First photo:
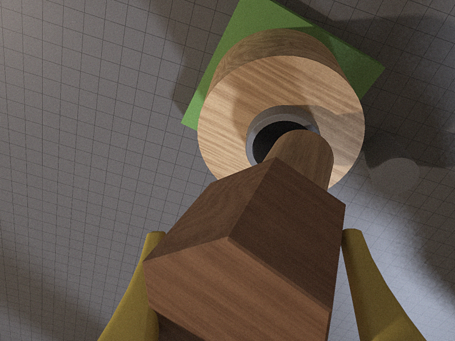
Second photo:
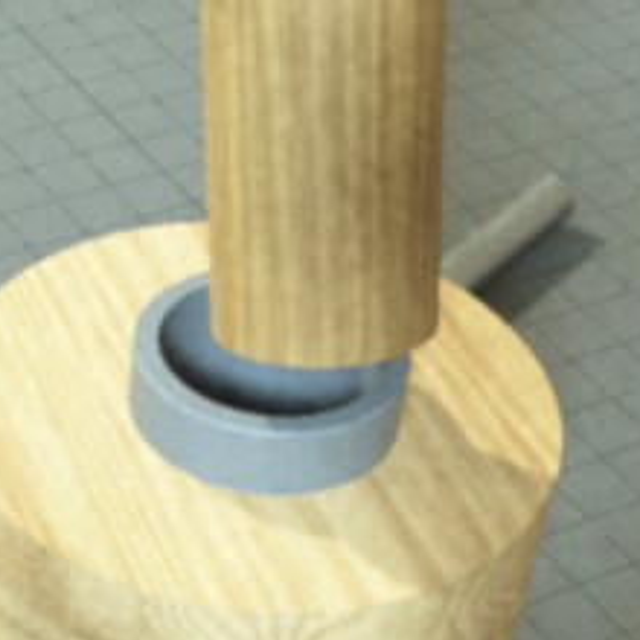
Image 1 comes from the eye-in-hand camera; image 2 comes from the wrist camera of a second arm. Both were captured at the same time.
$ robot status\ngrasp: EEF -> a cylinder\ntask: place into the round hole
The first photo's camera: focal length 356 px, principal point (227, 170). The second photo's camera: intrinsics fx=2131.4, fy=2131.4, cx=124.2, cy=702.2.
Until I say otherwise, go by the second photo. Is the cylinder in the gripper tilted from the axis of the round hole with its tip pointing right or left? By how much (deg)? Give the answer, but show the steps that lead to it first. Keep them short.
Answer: Tip at (324, 324)
30 mm back along its center line: (323, 59)
If it were straight, that would be at (360, 89)
The difference has a component of 40.7 px left
At about 9.48 px/mm, that's 40.7 / 9.48 = 4.3 mm
Its tail end leans asin(4.3 / 30) = 8° that way, so its tip points right
So: right, 8 degrees
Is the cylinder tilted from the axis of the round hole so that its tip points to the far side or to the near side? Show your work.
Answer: If it were straight, the cylinder would be seen about 54° from end-on
It's seen about 69° from end-on
Its tail end leans 69 - 54 = 15° to the far side, so its tip points to the near side
So: near side
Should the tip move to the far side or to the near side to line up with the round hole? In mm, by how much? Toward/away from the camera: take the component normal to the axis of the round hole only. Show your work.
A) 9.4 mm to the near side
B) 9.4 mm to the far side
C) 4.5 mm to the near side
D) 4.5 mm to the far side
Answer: The second photo: tip at (324, 324), round hole at (272, 344)
The first photo: tip at (301, 159), round hole at (283, 149)
Let g be the gap along the axis, d the offset away from the second photo's camera, and s the offset to the right in the second photo
s ≈ 5.7 mm
In the second photo it looks 2.9 mm out along the axis: 0.8 g + 0.59 d - 0.01 s = 2.9
In the first photo it looks 4.8 mm out along the axis: 0.5 g - 0.78 d - 0.38 s = 4.8
Solving: g = 7.0 mm, d = -4.5 mm
So: D
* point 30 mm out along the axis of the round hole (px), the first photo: (287, 190)
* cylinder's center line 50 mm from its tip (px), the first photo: (273, 223)
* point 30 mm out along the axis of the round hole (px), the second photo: (301, 120)
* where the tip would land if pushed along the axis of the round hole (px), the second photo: (316, 373)
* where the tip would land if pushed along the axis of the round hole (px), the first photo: (300, 150)
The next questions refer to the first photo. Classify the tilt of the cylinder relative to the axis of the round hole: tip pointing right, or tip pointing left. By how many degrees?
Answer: right, 13 degrees
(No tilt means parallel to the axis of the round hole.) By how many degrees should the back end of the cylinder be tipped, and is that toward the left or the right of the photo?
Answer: 13°, toward the right.
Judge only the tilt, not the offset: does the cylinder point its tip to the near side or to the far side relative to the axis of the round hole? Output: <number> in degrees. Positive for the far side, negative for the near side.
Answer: 10
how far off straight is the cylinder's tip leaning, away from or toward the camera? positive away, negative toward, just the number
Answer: +10°
